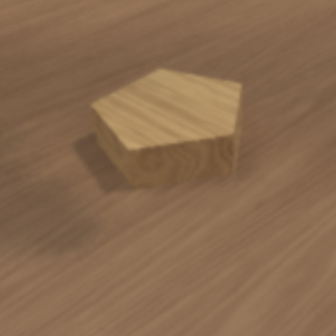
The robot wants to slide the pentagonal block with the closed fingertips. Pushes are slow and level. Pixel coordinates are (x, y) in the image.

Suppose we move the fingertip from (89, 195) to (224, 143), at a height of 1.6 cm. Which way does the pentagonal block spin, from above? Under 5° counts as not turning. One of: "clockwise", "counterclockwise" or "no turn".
counterclockwise

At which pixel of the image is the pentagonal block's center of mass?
(173, 125)

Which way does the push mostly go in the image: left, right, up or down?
right
